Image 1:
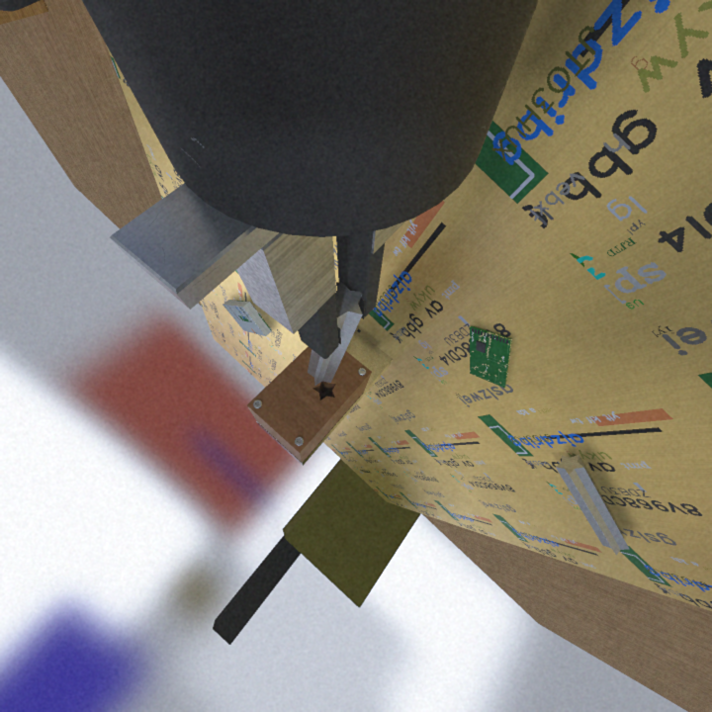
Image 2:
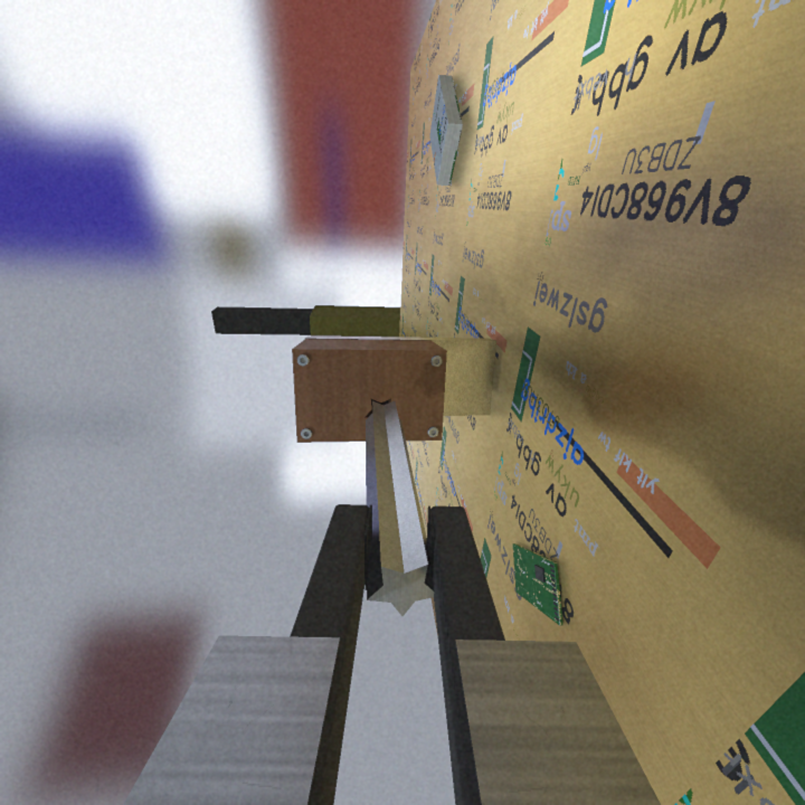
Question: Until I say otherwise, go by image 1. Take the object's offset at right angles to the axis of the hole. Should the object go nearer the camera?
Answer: Yes
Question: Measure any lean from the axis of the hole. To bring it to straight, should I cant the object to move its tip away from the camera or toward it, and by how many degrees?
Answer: Tip toward the camera, 4°
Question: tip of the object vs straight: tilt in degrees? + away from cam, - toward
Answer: +4°
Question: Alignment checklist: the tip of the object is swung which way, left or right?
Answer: left
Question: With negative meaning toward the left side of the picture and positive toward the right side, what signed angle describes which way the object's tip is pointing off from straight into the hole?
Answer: -5°
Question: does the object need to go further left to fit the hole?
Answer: no
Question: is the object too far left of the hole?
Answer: yes
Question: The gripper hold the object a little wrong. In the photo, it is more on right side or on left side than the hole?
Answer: Left side
